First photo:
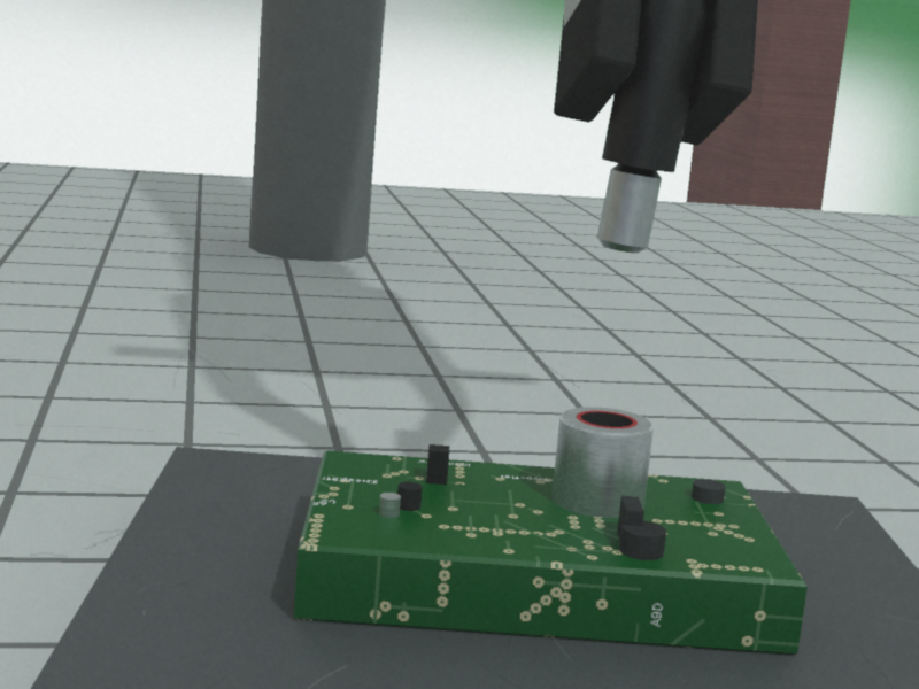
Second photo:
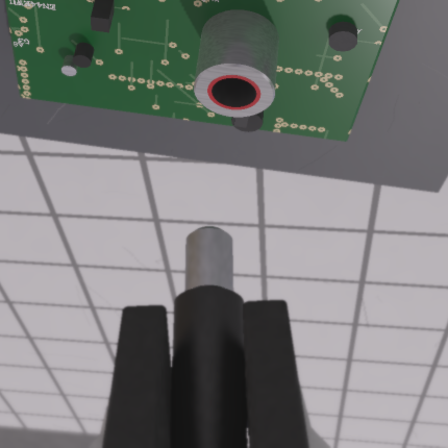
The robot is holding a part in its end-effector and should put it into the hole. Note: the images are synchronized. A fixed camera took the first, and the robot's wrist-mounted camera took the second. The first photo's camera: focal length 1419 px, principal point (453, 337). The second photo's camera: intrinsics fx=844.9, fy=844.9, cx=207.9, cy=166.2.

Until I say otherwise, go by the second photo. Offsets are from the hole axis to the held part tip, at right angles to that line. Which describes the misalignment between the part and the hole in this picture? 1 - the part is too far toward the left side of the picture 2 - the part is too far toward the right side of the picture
1

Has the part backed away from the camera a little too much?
Yes

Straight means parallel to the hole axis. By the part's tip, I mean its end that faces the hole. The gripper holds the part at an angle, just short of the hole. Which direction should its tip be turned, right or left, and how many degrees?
Right, 6 degrees

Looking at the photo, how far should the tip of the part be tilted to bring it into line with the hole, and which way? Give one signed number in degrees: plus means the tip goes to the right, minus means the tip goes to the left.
6°

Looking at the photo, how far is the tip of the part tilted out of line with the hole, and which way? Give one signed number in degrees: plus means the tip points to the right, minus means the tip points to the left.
-6°

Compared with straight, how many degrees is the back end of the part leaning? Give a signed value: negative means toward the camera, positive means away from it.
-2°

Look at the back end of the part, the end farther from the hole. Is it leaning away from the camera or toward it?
Toward it

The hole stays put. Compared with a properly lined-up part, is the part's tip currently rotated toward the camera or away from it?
The tip is rotated 2° away from the camera.
